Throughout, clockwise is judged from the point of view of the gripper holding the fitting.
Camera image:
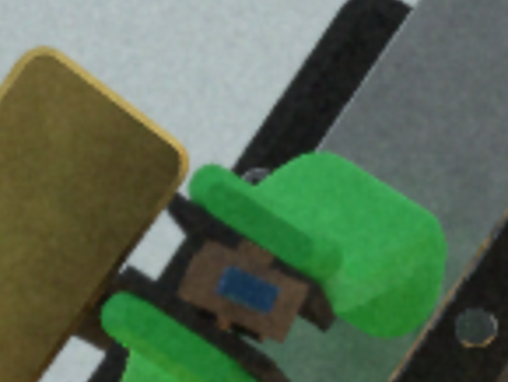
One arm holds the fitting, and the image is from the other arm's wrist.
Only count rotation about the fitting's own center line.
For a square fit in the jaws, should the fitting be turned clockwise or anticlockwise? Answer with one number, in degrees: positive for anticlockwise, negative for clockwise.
10
